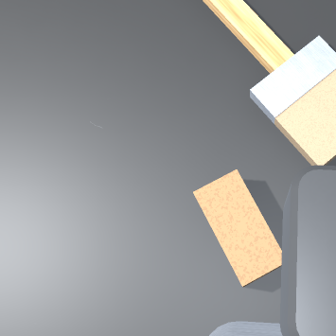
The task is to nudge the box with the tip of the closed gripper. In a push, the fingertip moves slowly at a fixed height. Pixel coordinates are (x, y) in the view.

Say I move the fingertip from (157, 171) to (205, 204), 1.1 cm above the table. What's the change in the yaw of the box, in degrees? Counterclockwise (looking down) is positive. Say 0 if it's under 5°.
0

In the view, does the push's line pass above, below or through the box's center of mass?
Through it

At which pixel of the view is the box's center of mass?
(240, 229)
